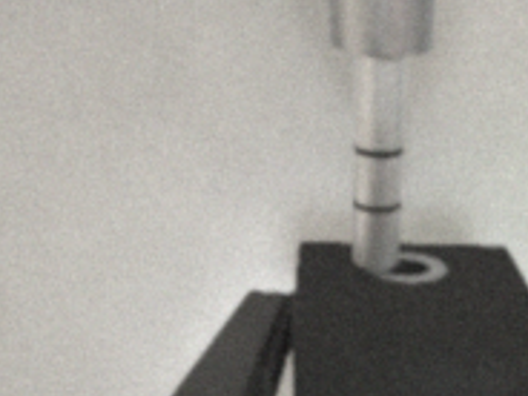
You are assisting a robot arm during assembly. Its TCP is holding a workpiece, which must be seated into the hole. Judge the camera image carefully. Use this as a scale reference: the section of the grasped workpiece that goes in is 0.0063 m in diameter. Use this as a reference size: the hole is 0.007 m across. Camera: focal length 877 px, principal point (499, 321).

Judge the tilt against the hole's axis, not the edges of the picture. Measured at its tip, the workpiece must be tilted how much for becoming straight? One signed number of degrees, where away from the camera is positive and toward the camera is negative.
-6°

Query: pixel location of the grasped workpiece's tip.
(375, 265)

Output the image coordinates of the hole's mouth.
(405, 267)

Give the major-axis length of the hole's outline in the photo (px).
50

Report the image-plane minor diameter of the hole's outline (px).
17

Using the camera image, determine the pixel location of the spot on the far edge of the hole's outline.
(405, 259)

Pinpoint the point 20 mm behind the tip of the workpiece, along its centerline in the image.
(379, 124)

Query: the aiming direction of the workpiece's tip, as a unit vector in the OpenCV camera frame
[-0.09, 0.87, 0.48]

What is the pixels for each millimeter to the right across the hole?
7.2

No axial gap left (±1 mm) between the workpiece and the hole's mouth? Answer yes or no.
Yes

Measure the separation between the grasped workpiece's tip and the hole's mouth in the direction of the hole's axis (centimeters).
0.03

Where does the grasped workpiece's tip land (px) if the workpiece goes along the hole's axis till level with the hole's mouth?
(375, 267)
